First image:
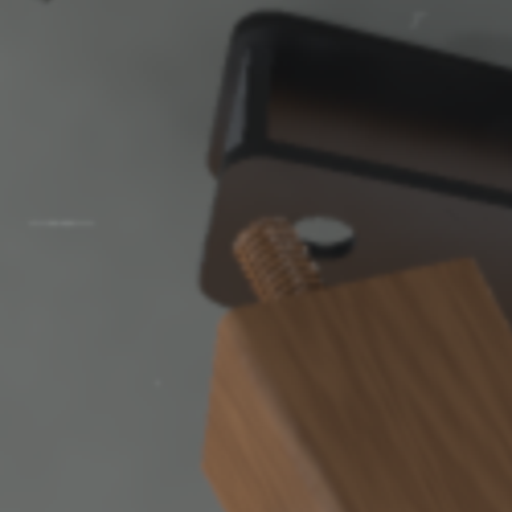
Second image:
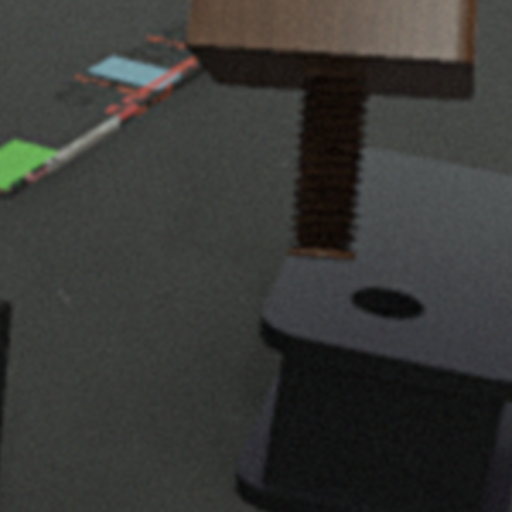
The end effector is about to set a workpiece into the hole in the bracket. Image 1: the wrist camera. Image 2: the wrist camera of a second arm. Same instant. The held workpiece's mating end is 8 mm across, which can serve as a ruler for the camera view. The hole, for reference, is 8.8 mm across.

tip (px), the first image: (264, 239)
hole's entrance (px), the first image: (321, 239)
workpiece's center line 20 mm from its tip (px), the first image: (333, 369)
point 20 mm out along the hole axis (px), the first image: (317, 374)
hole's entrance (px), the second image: (387, 303)
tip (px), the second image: (321, 257)
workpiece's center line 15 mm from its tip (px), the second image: (332, 120)
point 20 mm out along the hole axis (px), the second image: (419, 139)
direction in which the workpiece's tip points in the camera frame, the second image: [-0.08, 0.99, 0.06]
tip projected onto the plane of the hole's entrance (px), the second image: (311, 317)
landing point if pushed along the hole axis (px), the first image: (267, 189)

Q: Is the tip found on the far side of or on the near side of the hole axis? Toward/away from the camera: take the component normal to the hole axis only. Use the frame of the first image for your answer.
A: near side

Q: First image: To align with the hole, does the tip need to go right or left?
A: right

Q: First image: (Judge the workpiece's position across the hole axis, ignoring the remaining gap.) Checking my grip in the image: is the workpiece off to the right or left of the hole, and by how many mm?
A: Left, 7 mm

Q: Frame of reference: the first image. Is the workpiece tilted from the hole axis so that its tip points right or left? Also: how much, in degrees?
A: 25° left
